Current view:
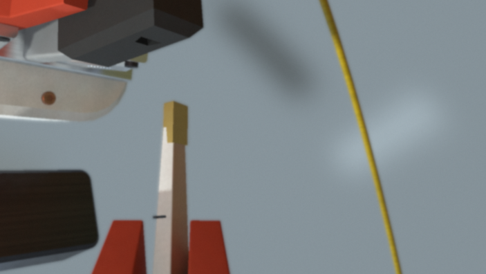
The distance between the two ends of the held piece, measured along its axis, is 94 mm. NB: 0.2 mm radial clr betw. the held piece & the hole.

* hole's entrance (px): (146, 41)
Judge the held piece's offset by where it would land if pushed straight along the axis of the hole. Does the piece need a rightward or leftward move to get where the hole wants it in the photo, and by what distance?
Leftward, 5.0 mm
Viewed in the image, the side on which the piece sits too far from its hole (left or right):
Right
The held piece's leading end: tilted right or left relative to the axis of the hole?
right
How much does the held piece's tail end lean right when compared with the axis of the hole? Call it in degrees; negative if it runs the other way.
-4
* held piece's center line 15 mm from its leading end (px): (173, 183)
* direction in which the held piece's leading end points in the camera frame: [0.00, -0.97, 0.24]
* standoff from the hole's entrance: 14.6 mm
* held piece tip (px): (174, 103)
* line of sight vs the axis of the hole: 70 degrees
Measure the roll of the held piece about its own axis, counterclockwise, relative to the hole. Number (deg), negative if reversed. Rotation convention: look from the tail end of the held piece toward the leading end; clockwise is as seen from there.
-11
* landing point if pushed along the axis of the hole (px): (170, 33)
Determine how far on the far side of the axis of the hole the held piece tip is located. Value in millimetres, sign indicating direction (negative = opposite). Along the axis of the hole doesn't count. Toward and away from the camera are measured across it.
-4.6
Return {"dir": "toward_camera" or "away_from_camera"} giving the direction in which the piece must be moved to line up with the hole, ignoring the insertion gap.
{"dir": "away_from_camera"}
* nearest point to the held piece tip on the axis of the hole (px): (149, 109)
